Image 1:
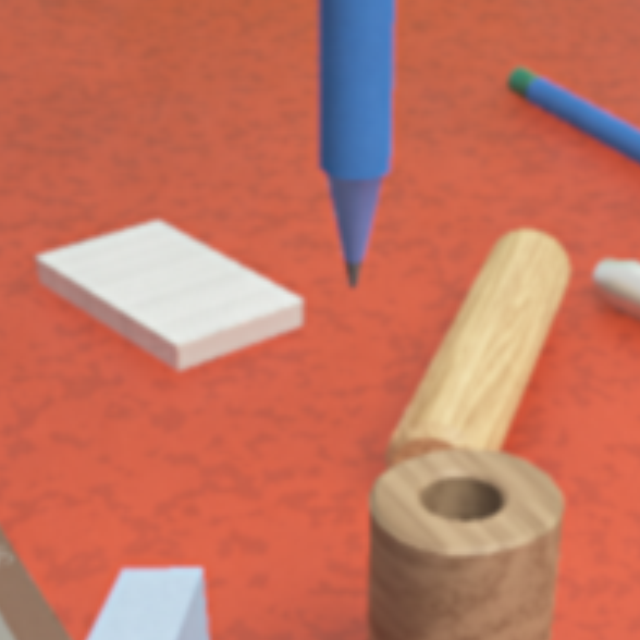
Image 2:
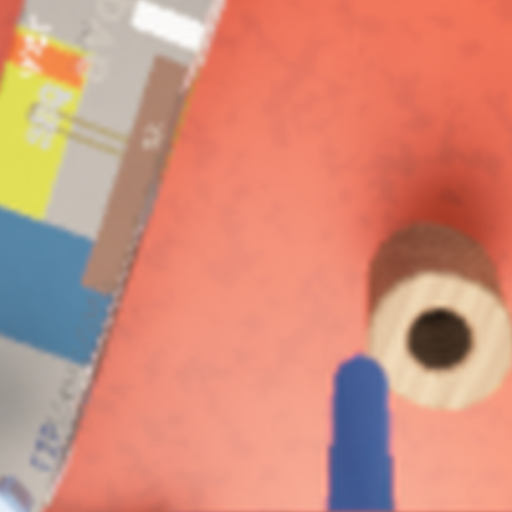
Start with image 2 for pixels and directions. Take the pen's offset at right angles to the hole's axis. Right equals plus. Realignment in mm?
13 mm
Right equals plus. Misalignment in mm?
-13 mm
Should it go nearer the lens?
No
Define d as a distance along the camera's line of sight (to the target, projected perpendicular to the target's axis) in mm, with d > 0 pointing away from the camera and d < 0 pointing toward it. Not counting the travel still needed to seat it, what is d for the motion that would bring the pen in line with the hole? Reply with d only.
9
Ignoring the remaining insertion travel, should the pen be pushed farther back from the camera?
Yes.
